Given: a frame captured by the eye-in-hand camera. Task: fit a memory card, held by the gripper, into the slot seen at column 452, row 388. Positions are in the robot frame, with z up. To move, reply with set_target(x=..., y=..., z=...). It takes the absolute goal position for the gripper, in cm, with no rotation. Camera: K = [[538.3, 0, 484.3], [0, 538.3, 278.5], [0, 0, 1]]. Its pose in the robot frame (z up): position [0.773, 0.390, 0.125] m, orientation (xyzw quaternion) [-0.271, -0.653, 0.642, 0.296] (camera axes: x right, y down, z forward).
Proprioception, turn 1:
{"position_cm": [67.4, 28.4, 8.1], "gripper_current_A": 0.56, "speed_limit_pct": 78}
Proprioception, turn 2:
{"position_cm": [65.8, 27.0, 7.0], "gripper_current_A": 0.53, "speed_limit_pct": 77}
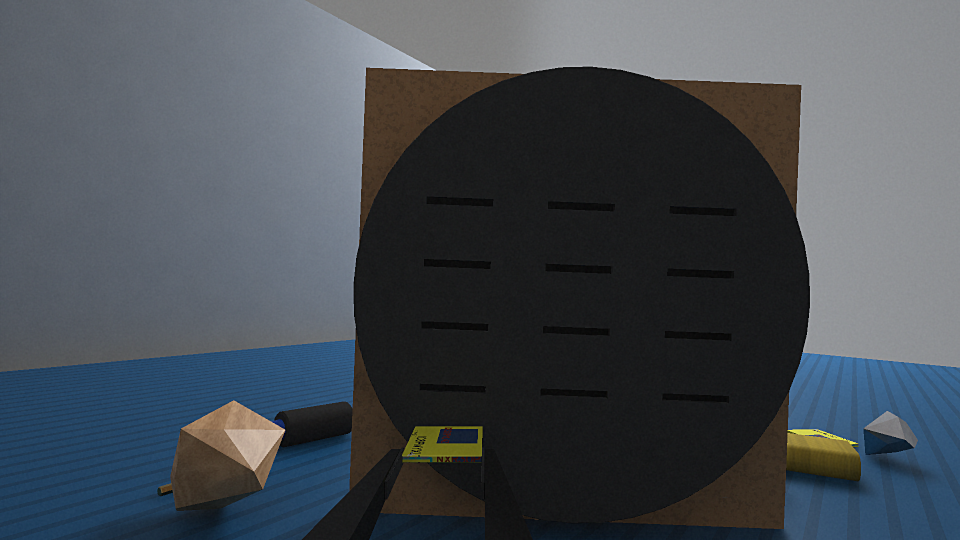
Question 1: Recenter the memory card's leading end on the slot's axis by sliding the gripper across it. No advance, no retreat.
set_target(x=65.8, y=27.0, z=8.3)
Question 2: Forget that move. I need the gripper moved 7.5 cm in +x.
set_target(x=73.3, y=27.0, z=7.0)
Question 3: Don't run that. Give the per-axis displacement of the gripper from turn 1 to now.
[-1.6, -1.4, -1.1]
